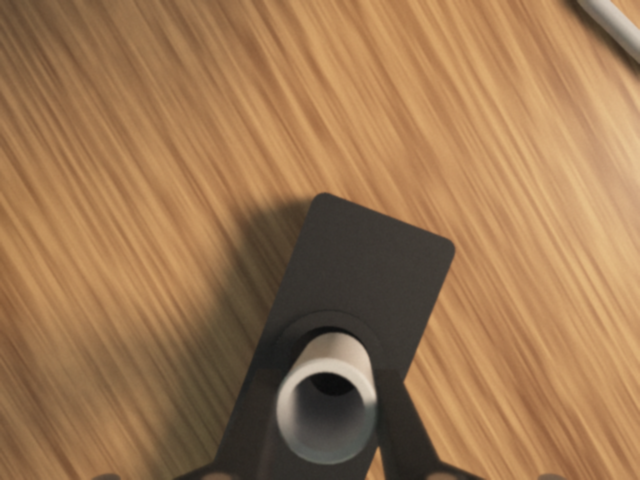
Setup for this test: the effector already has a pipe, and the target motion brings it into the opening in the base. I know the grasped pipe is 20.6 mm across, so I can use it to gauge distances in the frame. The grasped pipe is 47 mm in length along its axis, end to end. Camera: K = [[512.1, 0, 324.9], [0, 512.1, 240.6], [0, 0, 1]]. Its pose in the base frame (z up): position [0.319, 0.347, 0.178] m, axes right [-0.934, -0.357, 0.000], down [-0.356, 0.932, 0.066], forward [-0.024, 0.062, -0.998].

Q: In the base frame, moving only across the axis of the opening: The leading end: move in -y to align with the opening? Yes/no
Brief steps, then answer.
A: Move right ≈ -1.7 mm, along [-0.92, -0.39, 0.00]
Move away from the camera ≈ 0.6 mm, along [-0.39, 0.92, 0.00]
y: -1.7 × -0.39 + 0.6 × 0.92 = 1.2 mm
So: No
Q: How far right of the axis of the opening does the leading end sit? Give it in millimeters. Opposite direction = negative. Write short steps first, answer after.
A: Leading end at [334, 368], opening at [328, 367]
Gap along the axis ≈ 3.5 mm
Pushed straight in, it lands at [334, 365]
Its miss has a component of 5.7 px right
Scale that way ≈ 3.38 px/mm
Offset = 5.7 / 3.38 = 1.7 mm
So: 1.7
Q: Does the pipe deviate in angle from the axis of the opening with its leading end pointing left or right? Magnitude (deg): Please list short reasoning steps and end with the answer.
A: Leading end at [334, 368]
30 mm back along its center line: [329, 392]
If it were straight, that would be at [337, 409]
The difference has a component of 6.6 px left
At about 4.34 px/mm, that's 6.6 / 4.34 = 1.5 mm
Its tail end leans asin(1.5 / 30) = 3° that way, so its leading end points right
So: Right, 3 degrees
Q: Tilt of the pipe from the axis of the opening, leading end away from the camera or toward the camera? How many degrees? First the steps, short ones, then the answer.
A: If it were straight, the pipe would be seen about 18° from end-on
It's seen about 10° from end-on
Its tail end leans 18 - 10 = 8° toward the camera, so its leading end points away from the camera
So: Away, 8 degrees
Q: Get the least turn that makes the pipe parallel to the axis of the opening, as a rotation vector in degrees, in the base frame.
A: [-6, -6, 0]
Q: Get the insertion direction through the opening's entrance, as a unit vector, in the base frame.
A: [0.00, 0.00, -1.00]
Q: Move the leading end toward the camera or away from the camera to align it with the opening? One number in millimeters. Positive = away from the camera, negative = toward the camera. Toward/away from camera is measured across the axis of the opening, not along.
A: 0.6
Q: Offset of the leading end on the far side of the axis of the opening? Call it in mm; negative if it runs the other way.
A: -0.6
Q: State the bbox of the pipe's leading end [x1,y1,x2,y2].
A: [299, 332, 370, 405]
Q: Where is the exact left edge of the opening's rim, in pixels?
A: [286, 369]
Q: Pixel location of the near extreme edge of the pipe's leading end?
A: [333, 332]
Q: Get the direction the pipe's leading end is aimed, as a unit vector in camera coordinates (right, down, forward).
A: [0.06, 0.07, 1.00]
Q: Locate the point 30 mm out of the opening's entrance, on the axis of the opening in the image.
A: [329, 406]
